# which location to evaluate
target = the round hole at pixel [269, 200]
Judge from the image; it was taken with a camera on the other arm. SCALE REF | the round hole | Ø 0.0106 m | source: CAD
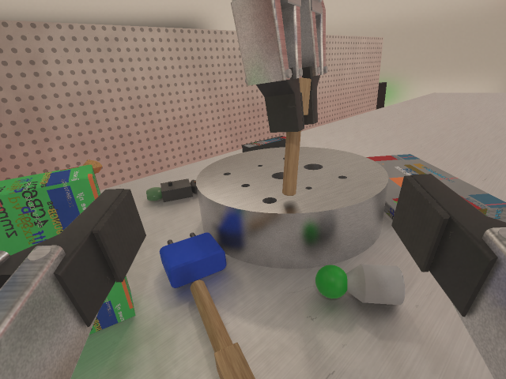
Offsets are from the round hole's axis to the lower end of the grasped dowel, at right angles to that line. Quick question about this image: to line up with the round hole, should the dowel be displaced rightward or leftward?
It should be displaced leftward.

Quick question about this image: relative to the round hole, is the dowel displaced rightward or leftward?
It's displaced rightward.

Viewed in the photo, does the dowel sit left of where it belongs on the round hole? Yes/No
No

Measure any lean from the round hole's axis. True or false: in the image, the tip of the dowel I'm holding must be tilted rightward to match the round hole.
True

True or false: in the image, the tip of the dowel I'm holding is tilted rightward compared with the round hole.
False

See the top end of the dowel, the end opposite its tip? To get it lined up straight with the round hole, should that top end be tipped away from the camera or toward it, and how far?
Toward the camera, 8 degrees.
